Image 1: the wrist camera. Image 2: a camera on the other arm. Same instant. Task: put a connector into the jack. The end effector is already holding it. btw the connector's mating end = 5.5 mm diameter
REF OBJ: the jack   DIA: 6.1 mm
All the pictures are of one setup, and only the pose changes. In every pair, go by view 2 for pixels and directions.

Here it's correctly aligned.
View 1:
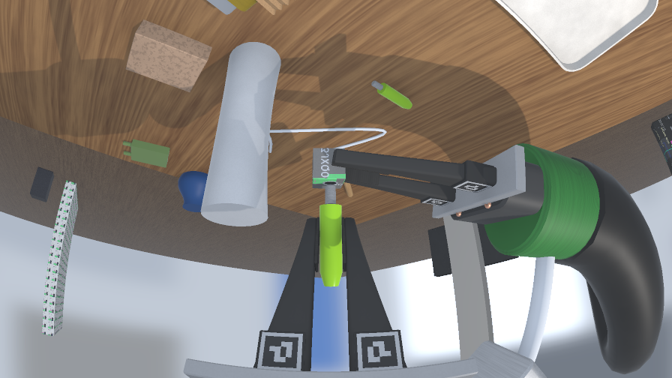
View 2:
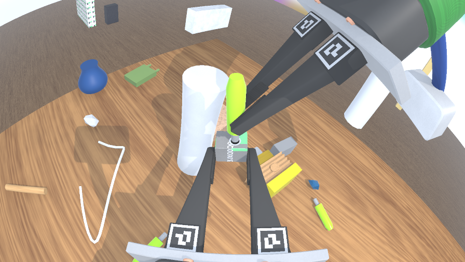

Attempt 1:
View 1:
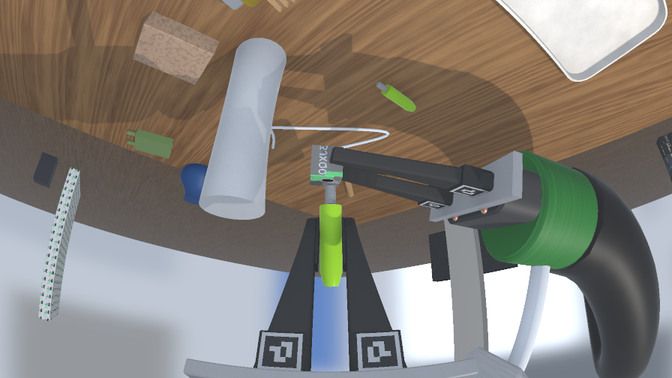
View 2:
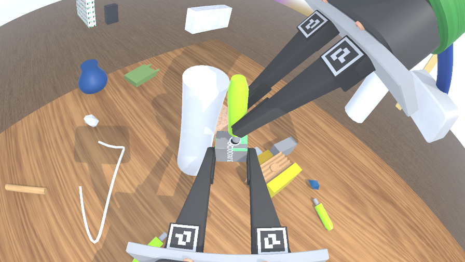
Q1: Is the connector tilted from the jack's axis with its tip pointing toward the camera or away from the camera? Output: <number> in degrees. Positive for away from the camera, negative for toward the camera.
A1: 2.9

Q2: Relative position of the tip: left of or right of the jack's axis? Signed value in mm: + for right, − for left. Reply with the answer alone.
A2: 1
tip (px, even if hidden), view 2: [236, 140]

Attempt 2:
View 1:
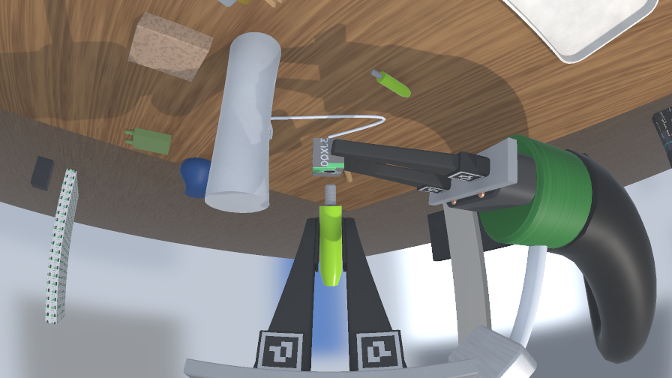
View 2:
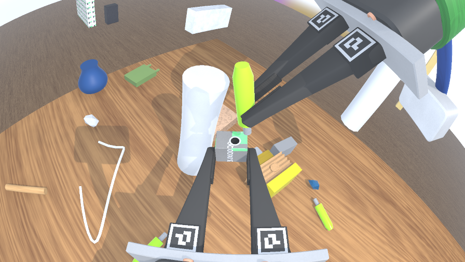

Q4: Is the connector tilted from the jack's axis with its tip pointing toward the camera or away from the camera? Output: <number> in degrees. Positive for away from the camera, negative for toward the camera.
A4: 0.5

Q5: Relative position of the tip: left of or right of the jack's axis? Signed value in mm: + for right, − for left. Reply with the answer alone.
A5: 8
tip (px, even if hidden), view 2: [247, 133]

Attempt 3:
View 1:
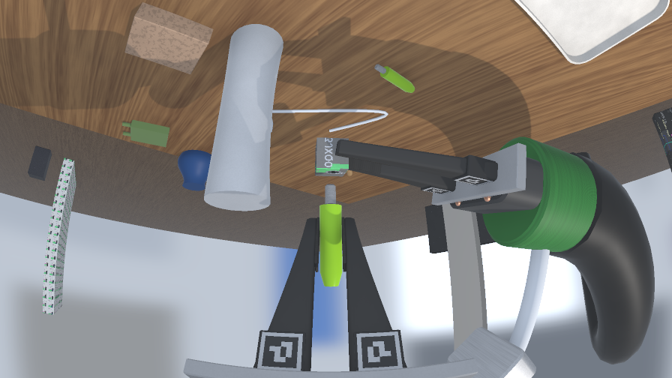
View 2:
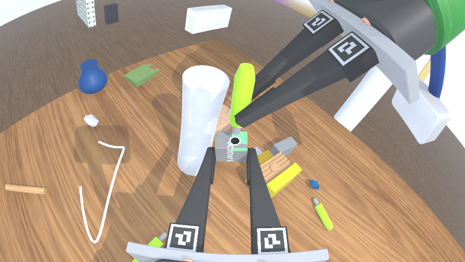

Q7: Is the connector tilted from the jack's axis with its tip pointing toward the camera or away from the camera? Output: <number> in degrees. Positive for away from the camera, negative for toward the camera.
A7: 0.4

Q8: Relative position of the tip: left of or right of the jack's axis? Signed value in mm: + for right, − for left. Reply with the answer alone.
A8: 1
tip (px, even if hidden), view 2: [236, 132]

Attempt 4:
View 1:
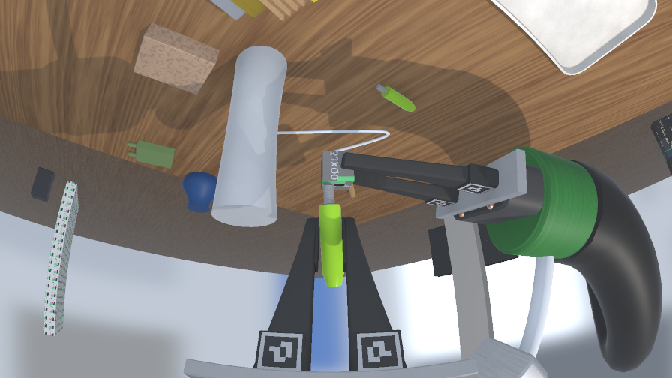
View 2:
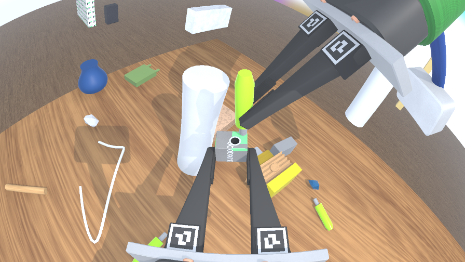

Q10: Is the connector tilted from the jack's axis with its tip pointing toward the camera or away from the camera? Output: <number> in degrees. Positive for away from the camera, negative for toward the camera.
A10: 2.9

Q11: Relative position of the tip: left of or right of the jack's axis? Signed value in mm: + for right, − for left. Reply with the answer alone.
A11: 5
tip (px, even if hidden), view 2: [243, 133]
